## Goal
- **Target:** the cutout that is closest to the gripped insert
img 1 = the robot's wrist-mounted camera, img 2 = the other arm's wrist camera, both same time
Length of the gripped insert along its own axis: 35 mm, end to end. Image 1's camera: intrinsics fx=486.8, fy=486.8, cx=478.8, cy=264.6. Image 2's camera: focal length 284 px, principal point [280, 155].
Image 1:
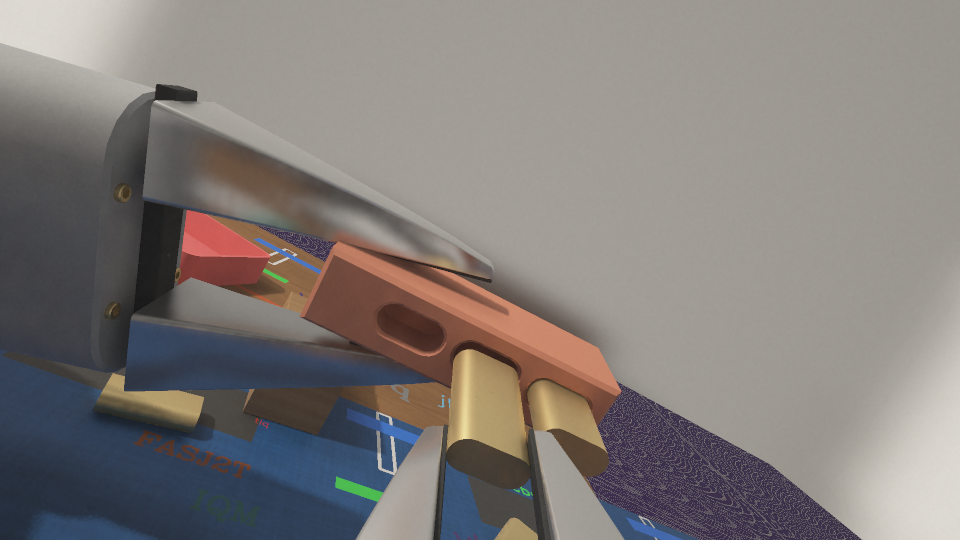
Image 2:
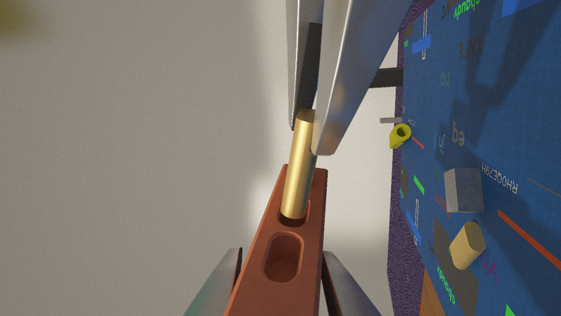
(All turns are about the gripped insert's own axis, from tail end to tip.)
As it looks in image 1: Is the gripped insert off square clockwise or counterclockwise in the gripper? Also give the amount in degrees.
clockwise, 25.1 degrees

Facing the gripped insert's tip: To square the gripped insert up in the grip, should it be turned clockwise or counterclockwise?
clockwise

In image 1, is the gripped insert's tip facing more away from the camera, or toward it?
away
